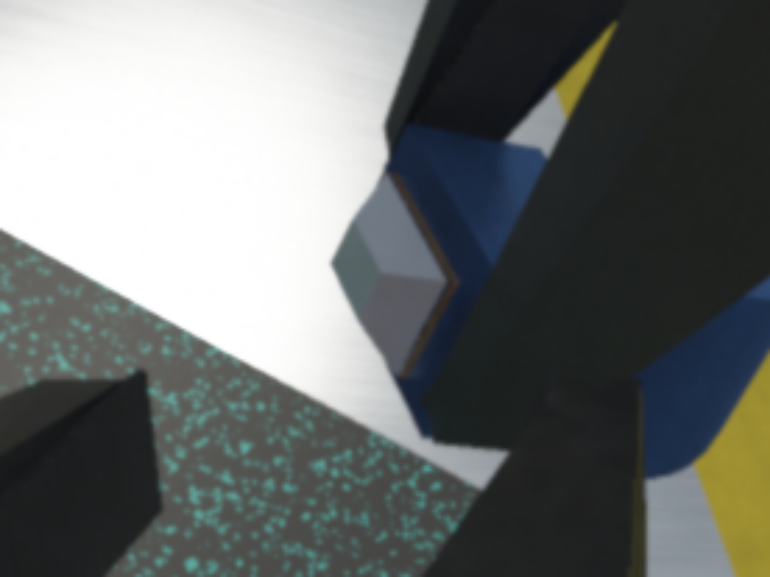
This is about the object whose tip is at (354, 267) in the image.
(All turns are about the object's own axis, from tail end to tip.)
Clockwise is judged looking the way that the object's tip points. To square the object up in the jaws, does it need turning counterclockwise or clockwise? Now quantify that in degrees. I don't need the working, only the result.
Counterclockwise, 13 deg
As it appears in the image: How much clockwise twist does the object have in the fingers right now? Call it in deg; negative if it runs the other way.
-13
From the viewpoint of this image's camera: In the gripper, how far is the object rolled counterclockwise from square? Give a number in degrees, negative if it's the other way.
13
